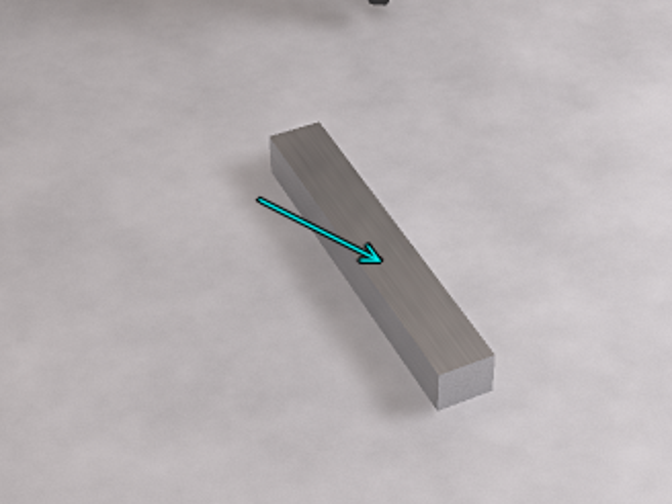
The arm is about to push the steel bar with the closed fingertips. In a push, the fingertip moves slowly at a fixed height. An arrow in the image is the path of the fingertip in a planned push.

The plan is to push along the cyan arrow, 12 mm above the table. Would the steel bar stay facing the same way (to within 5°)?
No
